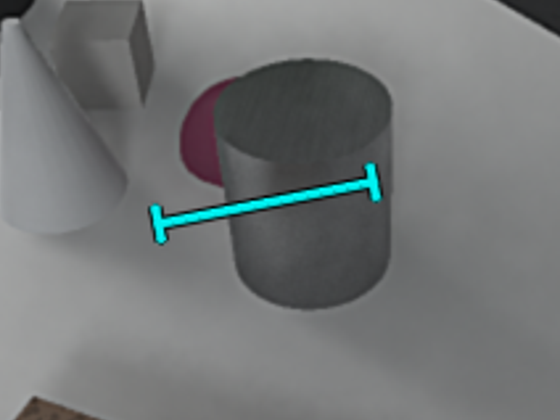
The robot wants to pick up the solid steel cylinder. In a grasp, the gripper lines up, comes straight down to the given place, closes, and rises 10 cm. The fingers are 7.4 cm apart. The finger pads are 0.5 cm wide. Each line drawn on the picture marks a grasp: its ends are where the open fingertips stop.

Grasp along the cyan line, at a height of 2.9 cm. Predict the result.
A finger hits the solid steel cylinder on the way in.
